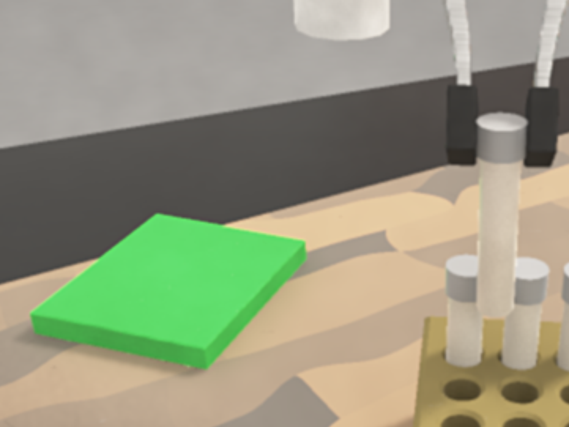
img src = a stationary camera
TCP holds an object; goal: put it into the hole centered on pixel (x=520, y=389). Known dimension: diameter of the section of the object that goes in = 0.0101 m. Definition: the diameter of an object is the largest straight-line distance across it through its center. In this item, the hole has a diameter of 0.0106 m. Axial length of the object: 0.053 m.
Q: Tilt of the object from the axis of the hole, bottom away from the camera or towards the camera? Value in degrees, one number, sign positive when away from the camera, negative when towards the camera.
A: 0

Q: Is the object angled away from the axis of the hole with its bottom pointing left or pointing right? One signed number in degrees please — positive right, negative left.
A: +1

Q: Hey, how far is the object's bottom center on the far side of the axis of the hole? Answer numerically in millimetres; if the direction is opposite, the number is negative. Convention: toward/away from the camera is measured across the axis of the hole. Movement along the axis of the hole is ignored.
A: +7

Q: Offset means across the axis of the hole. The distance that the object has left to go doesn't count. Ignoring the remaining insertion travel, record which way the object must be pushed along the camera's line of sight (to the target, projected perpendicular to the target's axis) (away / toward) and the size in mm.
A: Toward, 7 mm
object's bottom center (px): (494, 308)
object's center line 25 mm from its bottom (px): (498, 225)
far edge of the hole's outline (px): (521, 378)
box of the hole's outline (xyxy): [501, 378, 539, 401]
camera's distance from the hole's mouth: 26.0 cm
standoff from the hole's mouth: 21 mm
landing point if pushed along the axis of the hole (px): (490, 371)
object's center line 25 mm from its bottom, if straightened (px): (500, 225)
